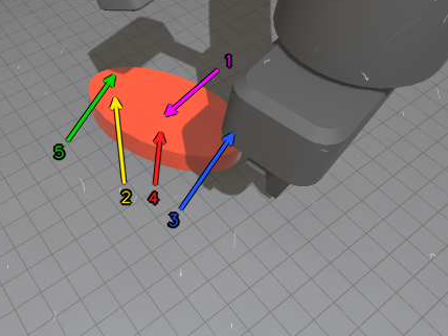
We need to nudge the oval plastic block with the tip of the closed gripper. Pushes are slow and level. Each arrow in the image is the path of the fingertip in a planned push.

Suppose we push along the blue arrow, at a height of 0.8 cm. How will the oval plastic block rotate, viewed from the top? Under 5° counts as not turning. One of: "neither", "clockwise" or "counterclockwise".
counterclockwise
